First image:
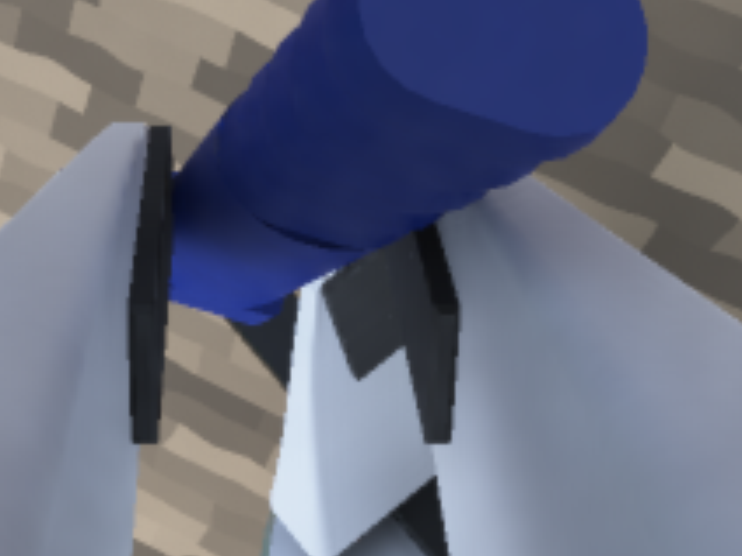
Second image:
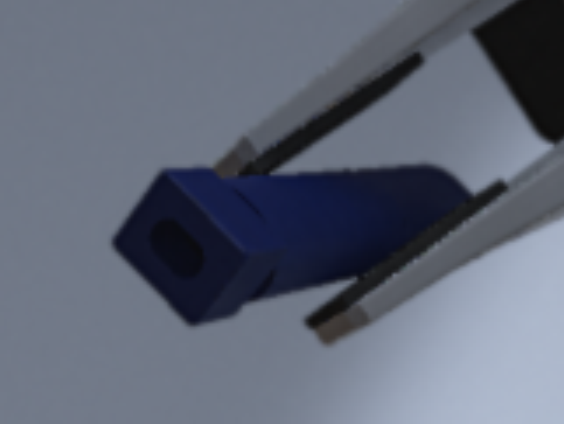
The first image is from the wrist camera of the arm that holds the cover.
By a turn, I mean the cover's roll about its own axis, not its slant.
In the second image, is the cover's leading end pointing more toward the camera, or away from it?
toward
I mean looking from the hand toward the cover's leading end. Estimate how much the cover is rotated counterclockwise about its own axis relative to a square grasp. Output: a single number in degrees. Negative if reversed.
-15
